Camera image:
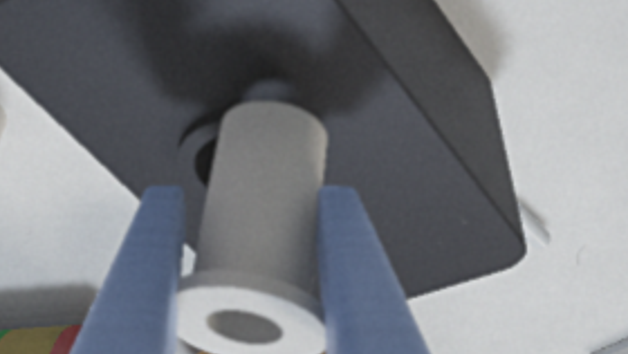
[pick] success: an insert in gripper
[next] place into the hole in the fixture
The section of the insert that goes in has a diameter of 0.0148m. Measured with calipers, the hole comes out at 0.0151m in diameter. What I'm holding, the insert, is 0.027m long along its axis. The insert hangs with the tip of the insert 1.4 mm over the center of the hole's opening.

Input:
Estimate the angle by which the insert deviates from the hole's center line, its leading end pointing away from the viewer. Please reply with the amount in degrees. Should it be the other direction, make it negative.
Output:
-9

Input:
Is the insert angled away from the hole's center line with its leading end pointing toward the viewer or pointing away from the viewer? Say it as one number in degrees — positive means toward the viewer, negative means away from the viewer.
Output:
9

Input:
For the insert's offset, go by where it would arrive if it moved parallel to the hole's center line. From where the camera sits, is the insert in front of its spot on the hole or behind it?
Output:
in front

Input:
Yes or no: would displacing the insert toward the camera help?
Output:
No

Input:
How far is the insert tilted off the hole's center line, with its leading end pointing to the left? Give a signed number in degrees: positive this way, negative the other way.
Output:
-4

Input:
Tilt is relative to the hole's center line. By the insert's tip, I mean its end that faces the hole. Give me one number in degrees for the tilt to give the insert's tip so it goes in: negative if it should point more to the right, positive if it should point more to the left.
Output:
+4°

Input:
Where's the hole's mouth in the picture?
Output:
(244, 168)

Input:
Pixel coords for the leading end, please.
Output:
(273, 133)

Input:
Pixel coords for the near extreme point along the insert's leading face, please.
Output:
(276, 102)

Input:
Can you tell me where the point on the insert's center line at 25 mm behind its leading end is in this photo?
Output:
(246, 309)

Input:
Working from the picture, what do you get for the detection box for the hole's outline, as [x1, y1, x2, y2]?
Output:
[193, 133, 294, 201]

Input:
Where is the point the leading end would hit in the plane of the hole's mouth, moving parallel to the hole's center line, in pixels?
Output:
(274, 125)
